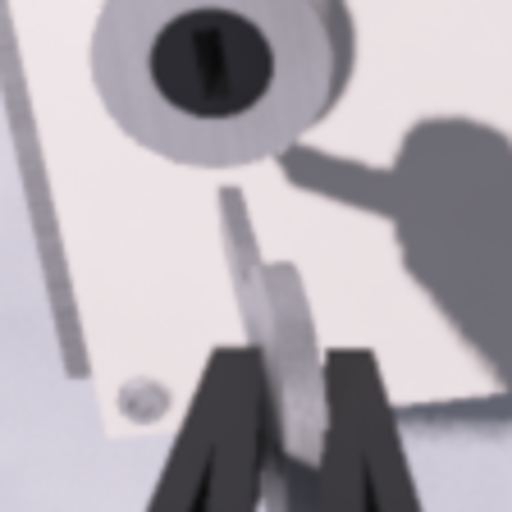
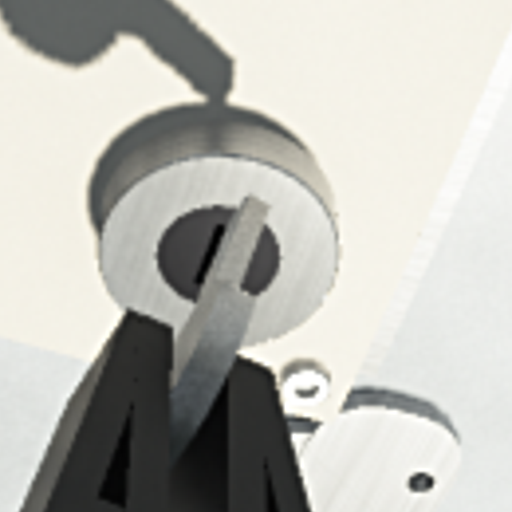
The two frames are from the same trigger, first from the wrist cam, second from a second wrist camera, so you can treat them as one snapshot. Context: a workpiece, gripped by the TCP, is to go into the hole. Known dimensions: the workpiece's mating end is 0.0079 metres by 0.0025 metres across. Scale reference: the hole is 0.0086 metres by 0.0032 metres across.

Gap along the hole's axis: 8 mm
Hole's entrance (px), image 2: (218, 257)
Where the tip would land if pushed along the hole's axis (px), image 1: (233, 155)

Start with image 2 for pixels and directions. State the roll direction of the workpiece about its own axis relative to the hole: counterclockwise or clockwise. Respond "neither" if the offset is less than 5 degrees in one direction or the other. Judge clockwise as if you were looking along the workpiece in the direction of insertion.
Clockwise
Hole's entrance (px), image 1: (211, 63)
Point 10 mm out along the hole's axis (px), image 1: (204, 109)
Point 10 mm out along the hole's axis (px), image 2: (217, 309)
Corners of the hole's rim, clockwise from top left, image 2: (216, 223), (244, 230), (220, 290), (192, 283)
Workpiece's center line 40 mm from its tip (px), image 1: (292, 429)

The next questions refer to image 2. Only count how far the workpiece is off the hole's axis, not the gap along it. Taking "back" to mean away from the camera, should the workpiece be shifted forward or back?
back

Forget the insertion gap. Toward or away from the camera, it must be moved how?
Away from the camera
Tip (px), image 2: (247, 213)
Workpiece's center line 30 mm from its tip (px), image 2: (185, 366)
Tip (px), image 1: (228, 195)
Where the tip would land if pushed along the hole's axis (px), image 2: (247, 172)

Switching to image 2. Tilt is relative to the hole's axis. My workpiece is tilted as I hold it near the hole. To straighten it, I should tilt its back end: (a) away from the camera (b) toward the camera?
a

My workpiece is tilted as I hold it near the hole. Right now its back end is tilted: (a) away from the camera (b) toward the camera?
b
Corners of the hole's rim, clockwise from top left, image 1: (190, 30), (219, 26), (232, 96), (204, 100)

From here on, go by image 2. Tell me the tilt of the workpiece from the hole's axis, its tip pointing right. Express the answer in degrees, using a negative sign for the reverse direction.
11

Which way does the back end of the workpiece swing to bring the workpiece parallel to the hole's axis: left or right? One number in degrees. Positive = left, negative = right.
-11

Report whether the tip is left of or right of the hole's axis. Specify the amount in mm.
Right, 3 mm

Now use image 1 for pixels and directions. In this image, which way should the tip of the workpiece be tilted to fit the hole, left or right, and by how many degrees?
Right, 11 degrees
